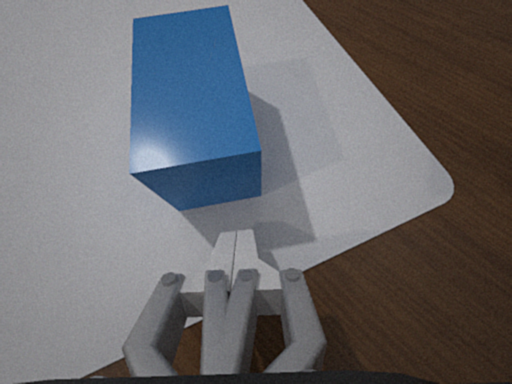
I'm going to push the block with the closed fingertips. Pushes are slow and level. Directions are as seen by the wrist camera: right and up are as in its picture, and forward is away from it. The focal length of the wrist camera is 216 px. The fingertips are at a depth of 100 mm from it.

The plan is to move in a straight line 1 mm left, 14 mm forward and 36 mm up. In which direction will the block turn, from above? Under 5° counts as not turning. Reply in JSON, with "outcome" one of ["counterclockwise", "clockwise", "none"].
{"outcome": "counterclockwise"}
